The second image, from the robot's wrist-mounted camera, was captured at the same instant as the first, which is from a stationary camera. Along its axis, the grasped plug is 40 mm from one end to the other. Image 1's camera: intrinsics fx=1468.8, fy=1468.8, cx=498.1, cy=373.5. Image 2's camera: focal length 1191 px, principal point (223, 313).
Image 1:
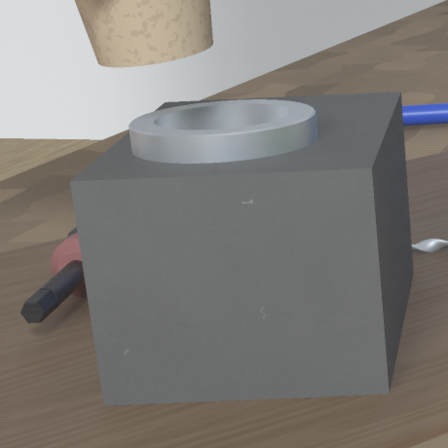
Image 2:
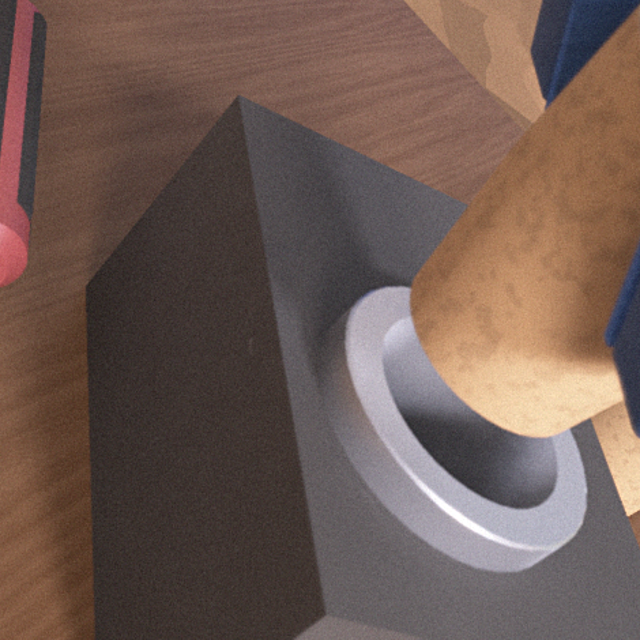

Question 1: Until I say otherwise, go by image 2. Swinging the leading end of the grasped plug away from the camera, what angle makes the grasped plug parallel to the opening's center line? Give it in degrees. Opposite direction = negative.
-6.0

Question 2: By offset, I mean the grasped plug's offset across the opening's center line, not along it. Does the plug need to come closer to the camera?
No.

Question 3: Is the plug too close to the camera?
Yes.
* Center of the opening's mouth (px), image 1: (222, 116)
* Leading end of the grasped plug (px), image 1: (156, 52)
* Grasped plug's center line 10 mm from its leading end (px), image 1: (145, 6)
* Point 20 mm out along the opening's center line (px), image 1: (212, 25)
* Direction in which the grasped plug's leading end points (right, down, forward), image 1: [0.12, 0.90, 0.41]
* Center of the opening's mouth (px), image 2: (471, 408)
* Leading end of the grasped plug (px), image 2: (496, 344)
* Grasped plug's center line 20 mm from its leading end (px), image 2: (617, 241)
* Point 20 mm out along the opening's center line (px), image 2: (581, 319)
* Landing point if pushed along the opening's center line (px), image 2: (412, 415)
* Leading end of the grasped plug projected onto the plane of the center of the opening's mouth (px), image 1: (164, 123)

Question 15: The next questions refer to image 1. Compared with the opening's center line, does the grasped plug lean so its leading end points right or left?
Right
